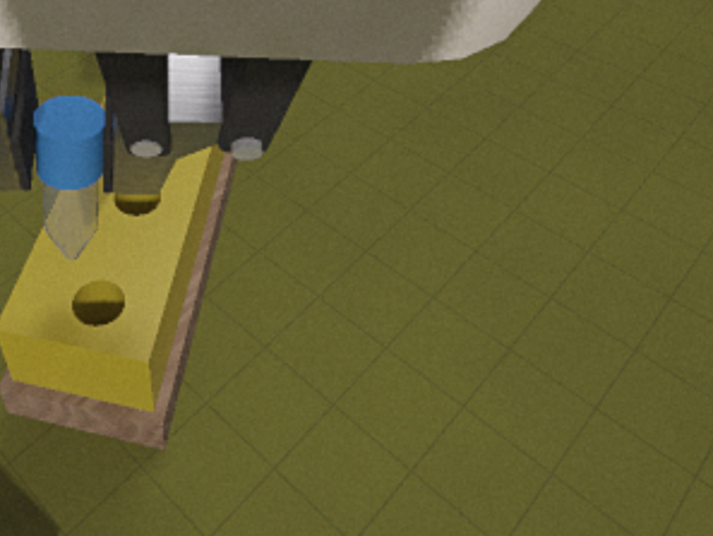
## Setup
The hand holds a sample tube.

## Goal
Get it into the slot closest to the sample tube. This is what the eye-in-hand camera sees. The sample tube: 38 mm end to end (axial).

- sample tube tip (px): [72, 255]
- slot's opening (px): [98, 302]
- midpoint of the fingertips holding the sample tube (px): [70, 147]
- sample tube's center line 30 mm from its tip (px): [70, 149]
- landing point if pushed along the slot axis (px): [79, 293]
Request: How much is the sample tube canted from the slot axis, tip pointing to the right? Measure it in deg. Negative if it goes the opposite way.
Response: -7
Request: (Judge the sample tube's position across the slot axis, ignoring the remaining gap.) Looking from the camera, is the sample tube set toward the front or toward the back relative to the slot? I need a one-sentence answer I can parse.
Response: It is set toward the back.
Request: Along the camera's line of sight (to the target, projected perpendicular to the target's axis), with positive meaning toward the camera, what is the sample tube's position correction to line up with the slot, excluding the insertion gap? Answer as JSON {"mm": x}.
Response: {"mm": 3}
